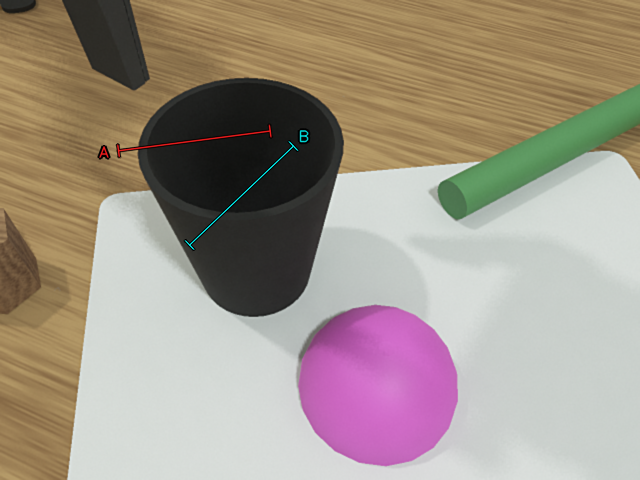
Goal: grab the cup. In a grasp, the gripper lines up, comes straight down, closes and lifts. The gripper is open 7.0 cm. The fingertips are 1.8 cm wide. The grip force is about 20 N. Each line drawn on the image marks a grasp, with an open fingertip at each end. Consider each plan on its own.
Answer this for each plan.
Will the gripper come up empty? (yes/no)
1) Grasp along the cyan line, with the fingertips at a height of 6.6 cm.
yes
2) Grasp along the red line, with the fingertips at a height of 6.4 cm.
yes
